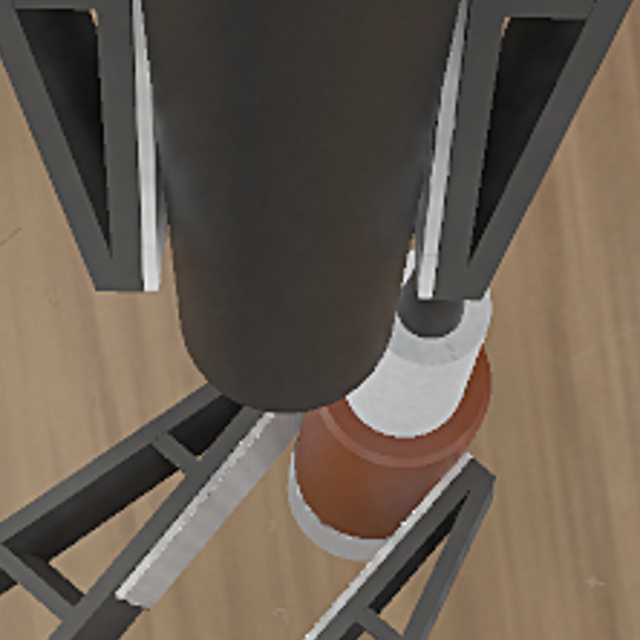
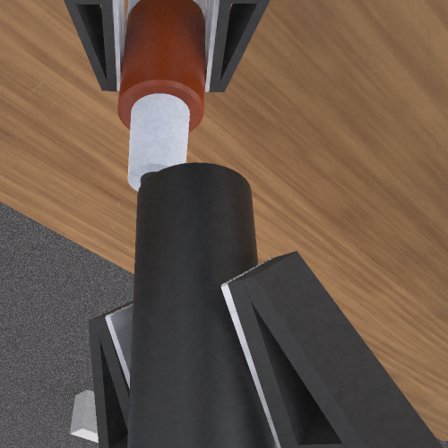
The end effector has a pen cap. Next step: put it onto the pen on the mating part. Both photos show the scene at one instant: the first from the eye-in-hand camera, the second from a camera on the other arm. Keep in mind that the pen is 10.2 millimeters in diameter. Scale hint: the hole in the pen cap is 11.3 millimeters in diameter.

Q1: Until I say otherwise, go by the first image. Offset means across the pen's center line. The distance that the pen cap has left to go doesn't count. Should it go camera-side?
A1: No.
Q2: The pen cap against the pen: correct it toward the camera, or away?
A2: away
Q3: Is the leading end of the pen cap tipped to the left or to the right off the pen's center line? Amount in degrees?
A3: Right, 3 degrees
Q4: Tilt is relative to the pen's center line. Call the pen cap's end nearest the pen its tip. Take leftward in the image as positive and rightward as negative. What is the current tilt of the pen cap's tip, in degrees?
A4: -3°
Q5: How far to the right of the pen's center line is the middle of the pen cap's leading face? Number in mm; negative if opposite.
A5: -10
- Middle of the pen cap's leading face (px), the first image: [286, 311]
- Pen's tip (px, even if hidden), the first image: [452, 248]
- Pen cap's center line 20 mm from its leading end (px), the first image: [293, 153]
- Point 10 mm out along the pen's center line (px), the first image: [480, 172]
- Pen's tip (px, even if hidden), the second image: [152, 230]
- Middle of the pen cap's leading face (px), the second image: [193, 195]
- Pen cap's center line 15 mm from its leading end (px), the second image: [196, 303]
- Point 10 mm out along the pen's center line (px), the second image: [148, 291]
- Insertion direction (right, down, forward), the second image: [0.08, -0.90, 0.42]
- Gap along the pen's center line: 1 mm
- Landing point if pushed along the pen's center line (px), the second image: [193, 192]
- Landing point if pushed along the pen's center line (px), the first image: [286, 314]
